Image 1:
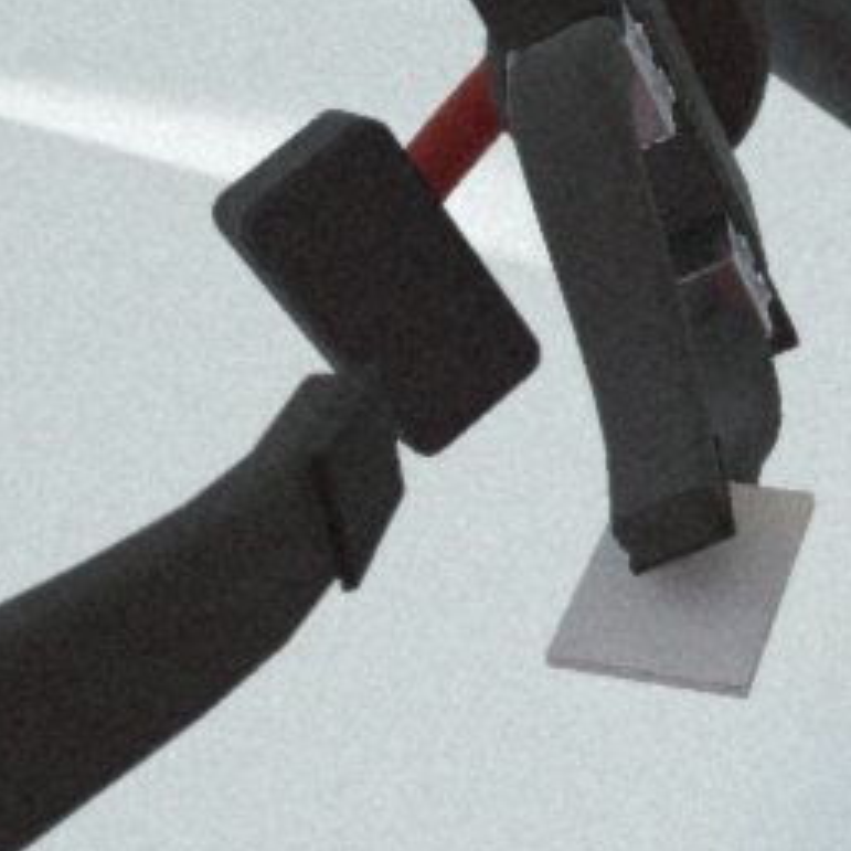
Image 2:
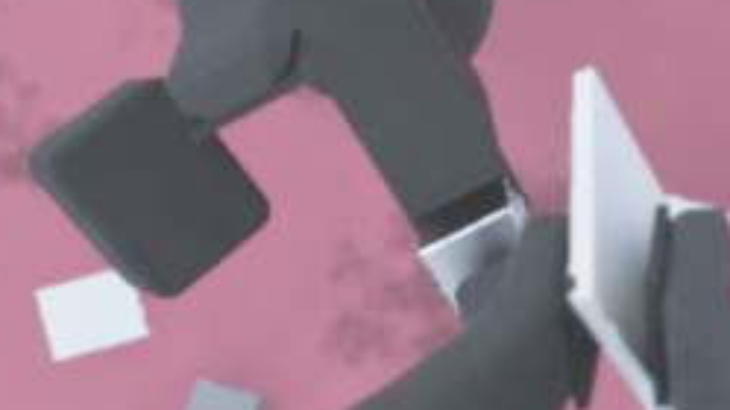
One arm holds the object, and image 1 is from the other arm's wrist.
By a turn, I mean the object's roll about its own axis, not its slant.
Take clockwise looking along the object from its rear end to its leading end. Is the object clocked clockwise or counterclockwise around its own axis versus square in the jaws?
counterclockwise

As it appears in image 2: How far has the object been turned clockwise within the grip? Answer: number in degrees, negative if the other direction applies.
-17.4

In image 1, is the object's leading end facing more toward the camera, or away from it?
toward

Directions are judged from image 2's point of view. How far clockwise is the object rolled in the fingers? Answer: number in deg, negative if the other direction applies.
-17.4
